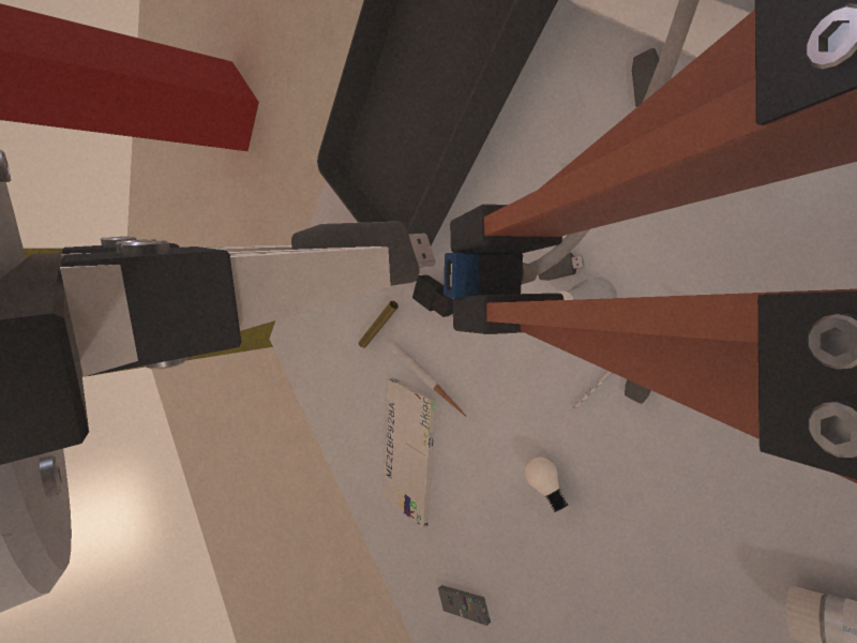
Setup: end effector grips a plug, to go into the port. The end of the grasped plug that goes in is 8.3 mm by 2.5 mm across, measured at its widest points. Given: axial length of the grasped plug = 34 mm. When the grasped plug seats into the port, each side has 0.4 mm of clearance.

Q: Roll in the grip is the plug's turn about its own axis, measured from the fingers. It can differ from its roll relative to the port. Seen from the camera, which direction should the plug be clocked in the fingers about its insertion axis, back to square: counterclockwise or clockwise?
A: clockwise
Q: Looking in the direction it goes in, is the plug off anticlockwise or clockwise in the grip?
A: anticlockwise
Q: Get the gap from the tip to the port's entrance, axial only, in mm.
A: 14.8 mm
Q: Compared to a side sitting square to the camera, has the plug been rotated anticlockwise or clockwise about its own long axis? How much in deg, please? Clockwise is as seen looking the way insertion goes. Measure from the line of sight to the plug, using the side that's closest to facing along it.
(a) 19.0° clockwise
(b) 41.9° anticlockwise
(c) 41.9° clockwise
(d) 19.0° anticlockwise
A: d
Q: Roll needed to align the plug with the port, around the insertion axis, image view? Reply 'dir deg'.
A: cw 24.4
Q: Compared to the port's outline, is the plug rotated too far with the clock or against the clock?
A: against
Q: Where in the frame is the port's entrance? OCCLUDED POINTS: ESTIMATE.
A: [448, 275]
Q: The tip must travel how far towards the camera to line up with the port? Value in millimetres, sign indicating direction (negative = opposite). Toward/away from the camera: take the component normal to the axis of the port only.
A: -16.8
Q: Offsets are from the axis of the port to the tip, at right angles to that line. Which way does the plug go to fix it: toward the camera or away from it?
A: Away from the camera, 16.8 mm.
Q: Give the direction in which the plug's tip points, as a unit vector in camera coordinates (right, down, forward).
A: [0.73, -0.17, 0.66]
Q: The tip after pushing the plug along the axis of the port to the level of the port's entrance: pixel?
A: [480, 249]
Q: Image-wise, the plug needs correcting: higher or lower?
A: Lower
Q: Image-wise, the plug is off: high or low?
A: High
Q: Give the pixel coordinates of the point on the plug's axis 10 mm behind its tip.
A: [396, 252]
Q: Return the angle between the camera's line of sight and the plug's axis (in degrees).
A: 47.2°
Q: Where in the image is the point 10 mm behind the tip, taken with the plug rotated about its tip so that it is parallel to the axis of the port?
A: [390, 249]
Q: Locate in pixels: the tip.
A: [428, 249]
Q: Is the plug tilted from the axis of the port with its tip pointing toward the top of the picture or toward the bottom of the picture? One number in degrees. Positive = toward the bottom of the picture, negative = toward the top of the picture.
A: -4.4
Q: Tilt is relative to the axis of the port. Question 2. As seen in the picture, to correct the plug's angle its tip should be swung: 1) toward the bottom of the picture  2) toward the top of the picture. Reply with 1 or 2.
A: 1
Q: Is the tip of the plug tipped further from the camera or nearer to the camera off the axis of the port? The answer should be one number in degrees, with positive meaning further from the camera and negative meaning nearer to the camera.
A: 16.2
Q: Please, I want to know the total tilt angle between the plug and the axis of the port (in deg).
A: 16.8°
